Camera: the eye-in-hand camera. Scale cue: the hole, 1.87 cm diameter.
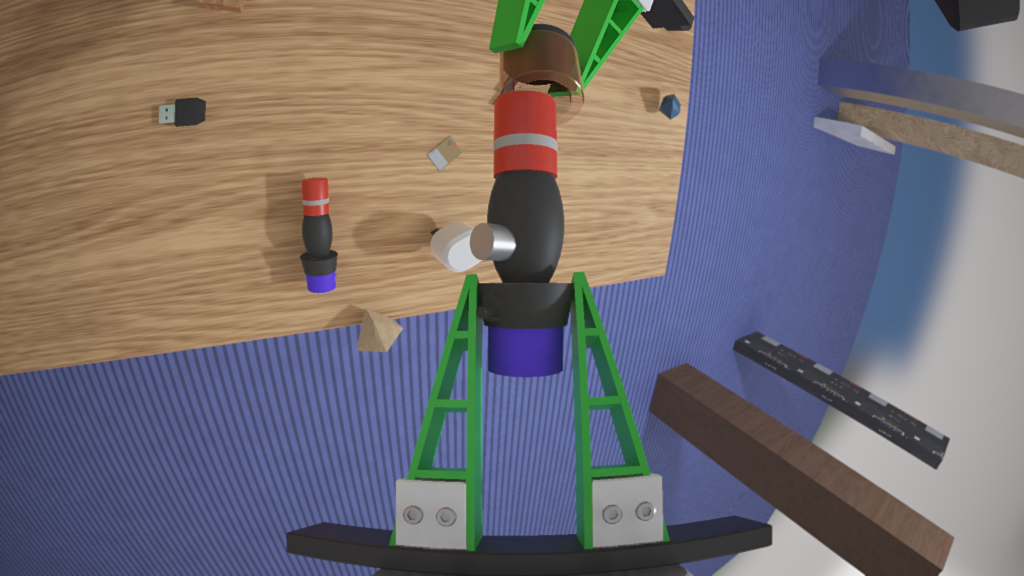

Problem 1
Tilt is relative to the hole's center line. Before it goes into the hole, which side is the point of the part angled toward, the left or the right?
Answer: It's angled toward the right.

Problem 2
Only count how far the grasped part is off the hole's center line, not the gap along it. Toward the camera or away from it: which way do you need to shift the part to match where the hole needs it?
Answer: Away

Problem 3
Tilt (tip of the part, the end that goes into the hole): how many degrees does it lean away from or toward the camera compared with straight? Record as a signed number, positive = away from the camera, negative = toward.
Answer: -22°

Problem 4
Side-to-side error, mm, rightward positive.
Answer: -5.2 mm

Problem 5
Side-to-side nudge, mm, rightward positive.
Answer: 5.2 mm

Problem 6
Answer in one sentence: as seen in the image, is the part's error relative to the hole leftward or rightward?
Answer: Its error is leftward.
